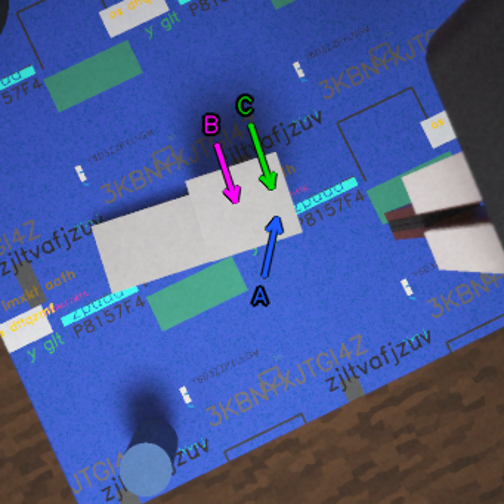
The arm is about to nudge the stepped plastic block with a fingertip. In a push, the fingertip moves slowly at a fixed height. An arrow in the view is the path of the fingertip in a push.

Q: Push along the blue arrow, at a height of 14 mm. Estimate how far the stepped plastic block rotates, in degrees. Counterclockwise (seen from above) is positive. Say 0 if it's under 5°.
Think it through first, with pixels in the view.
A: The push goes from [264, 275] to [276, 219].
In the view, it goes mostly up.
The center of mass is at [225, 217].
The push's line passes right of the center of mass.
Pushing up, right of the center of mass, turns it counterclockwise.
Answer: 24
